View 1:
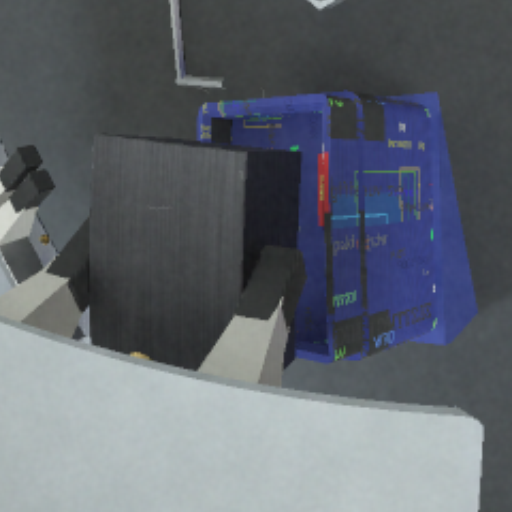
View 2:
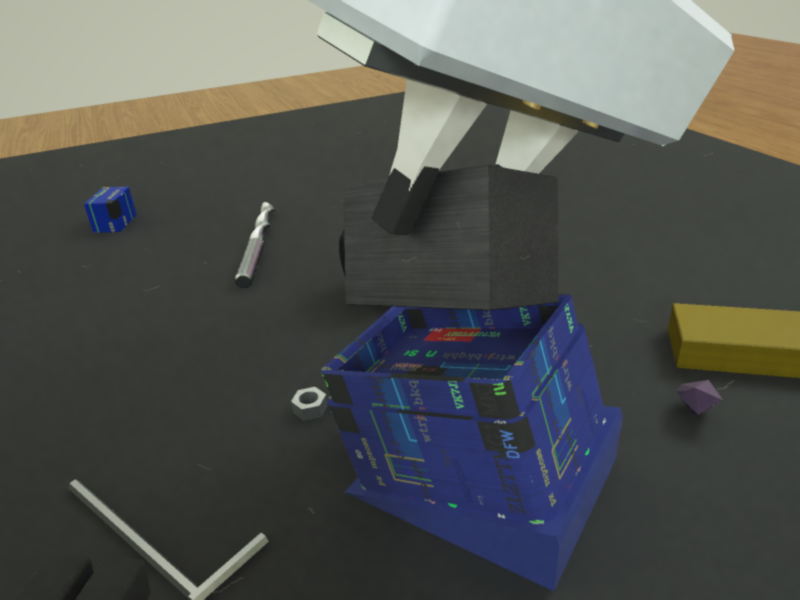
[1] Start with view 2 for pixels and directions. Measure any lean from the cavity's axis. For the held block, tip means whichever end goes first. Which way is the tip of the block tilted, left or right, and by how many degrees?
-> Left, 17 degrees
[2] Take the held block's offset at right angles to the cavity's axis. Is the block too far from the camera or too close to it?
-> Too close to the camera, by 3 mm.
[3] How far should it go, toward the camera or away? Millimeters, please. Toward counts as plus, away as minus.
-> -3 mm
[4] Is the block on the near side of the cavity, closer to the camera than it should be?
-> Yes
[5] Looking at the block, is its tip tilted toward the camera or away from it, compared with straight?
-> toward
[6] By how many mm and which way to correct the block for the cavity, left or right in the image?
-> 5 mm left
